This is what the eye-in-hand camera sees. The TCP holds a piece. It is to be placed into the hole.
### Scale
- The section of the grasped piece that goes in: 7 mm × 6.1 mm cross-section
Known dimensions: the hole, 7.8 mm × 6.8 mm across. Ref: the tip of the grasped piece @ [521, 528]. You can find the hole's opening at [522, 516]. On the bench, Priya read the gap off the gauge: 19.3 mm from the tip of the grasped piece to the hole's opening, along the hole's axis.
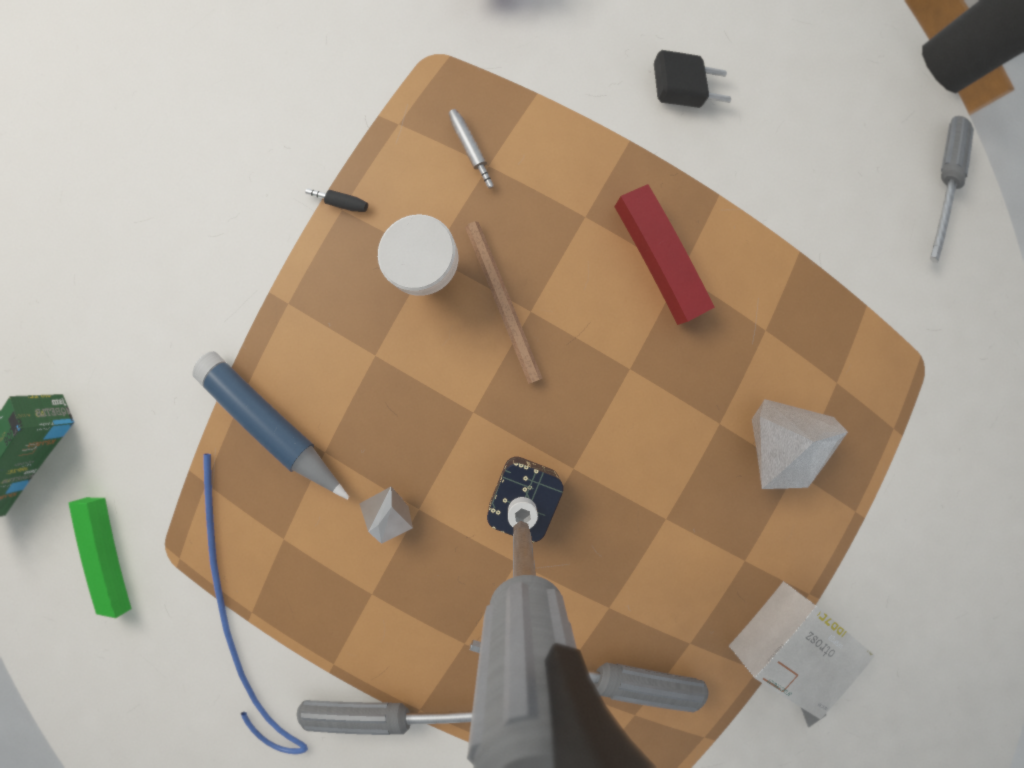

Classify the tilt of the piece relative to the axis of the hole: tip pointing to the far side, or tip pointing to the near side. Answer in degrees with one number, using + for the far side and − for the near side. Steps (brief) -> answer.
Tip at [521, 528]
50 mm back along its center line: [524, 573]
If it were straight, that would be at [524, 575]
The difference has a component of 1.7 px to the near side
At about 2.93 px/mm, that's 1.7 / 2.93 = 0.6 mm
Its rear end leans asin(0.6 / 50) = 1° that way, so its tip points to the far side
Final answer: 1
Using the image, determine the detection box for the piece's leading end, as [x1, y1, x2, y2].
[514, 521, 528, 535]
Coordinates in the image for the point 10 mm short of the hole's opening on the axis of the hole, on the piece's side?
[523, 522]
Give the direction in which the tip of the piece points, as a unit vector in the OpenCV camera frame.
[0.00, 0.00, 1.00]
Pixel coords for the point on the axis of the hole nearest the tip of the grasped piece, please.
[523, 529]
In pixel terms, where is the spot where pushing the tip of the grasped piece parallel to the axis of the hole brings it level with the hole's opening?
[520, 515]
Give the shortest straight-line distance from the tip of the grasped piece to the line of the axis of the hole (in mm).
1.0
